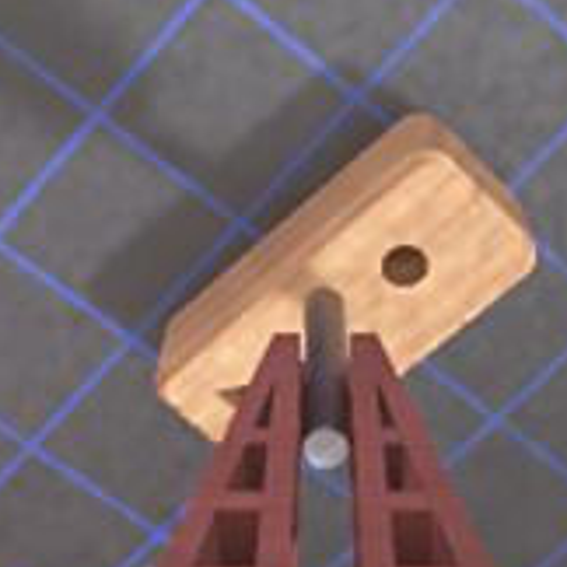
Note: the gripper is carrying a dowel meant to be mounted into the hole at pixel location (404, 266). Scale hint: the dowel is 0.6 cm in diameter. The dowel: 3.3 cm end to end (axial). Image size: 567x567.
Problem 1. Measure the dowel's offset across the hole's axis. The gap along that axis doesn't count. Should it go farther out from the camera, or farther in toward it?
Farther in toward the camera, 5 mm.
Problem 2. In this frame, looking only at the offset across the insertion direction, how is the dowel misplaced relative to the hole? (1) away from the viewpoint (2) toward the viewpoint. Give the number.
1
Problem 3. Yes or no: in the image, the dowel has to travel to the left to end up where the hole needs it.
No
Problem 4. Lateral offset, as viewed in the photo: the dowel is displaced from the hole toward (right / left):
Left
